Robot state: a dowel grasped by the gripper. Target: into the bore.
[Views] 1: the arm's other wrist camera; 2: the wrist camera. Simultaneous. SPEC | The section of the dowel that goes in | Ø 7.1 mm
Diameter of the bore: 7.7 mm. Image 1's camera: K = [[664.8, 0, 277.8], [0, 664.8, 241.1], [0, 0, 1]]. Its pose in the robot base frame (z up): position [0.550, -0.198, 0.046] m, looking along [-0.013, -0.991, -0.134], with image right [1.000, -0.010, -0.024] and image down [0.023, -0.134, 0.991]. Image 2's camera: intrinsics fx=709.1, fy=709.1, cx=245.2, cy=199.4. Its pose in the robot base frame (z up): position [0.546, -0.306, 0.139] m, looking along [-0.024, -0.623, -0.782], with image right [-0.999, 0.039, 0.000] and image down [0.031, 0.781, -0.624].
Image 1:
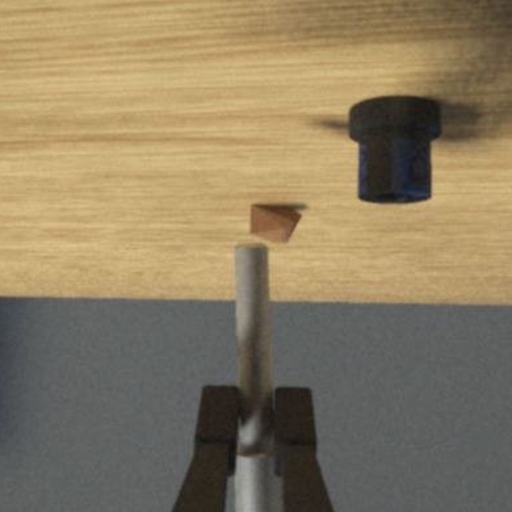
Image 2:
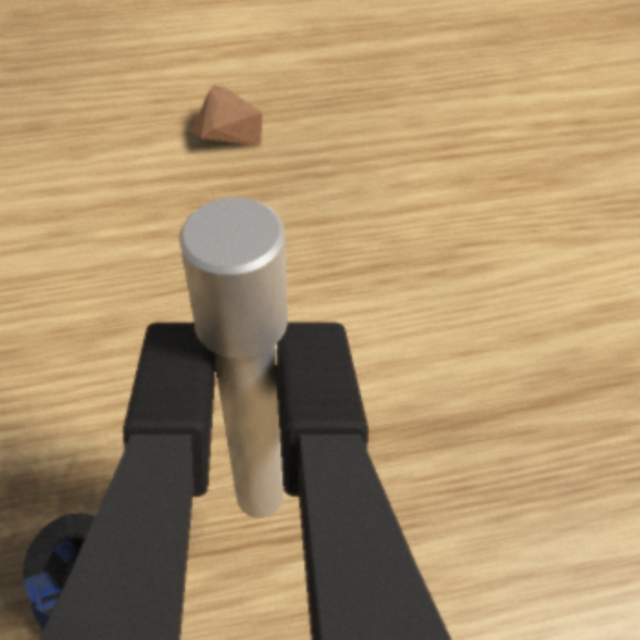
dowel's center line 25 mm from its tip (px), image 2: [250, 409]
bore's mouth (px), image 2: [71, 563]
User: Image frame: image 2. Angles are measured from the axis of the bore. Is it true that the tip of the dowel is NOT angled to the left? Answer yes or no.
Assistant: yes
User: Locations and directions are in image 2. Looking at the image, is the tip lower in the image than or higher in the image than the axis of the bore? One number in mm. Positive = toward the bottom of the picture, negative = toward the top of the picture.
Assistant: -7.3
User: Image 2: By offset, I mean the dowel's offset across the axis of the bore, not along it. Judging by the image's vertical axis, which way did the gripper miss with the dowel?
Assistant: Up
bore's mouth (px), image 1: [394, 197]
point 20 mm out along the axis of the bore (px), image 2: [42, 529]
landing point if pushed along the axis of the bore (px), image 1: [252, 200]
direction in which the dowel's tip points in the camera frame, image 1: [-0.03, -1.00, -0.01]
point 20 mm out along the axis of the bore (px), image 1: [394, 295]
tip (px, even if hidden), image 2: [259, 496]
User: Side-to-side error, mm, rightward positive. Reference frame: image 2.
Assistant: 29.0 mm
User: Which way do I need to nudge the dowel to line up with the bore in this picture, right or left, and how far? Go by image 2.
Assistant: Left, 29.0 mm
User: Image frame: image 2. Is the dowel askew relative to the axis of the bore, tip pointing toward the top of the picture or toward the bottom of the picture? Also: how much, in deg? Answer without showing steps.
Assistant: 8° down
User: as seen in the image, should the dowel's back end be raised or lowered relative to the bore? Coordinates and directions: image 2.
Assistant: it should be lowered.
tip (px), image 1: [251, 243]
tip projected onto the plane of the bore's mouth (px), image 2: [259, 513]
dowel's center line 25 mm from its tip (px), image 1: [255, 361]
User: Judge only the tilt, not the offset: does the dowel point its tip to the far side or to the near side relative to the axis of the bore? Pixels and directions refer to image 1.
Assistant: near side
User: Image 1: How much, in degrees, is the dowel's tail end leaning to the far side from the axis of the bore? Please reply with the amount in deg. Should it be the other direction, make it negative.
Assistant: 8
